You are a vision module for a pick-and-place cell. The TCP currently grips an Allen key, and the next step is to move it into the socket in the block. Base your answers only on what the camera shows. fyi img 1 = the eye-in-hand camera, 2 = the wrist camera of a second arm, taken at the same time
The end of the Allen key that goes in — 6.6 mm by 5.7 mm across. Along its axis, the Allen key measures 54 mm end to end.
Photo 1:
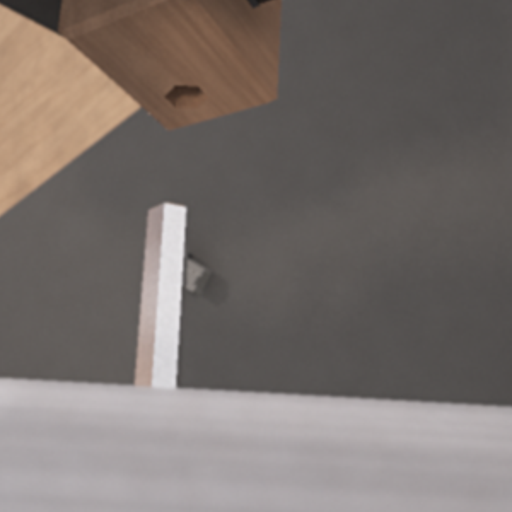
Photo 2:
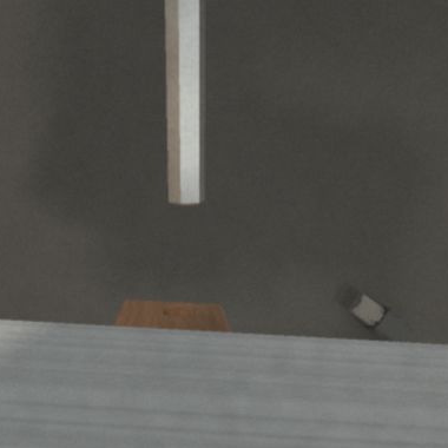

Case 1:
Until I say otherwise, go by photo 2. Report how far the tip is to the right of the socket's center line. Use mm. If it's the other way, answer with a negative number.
0

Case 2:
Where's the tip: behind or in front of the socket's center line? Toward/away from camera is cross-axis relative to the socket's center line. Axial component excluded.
In front

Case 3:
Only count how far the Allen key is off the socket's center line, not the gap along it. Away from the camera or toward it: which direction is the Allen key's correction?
Away from the camera.

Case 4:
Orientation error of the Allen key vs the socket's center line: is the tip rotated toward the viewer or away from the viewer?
Away

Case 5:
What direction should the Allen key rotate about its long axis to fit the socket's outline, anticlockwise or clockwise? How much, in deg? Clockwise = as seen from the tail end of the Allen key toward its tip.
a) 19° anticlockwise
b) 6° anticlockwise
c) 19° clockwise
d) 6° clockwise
a

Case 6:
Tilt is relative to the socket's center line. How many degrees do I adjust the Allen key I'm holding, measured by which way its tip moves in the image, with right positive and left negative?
-4°
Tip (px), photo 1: (169, 212)
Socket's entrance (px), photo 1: (186, 97)
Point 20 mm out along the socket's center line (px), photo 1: (177, 211)
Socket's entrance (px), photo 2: (179, 312)
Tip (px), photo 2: (186, 203)
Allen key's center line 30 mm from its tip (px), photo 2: (185, 19)
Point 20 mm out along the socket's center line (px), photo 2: (185, 208)
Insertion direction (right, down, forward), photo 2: [-0.05, 0.98, 0.21]
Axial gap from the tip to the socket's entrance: 21 mm
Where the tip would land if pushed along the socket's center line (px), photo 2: (180, 315)
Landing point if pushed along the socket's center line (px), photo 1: (179, 90)

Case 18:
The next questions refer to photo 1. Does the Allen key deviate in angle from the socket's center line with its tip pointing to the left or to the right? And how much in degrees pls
Left, 1°
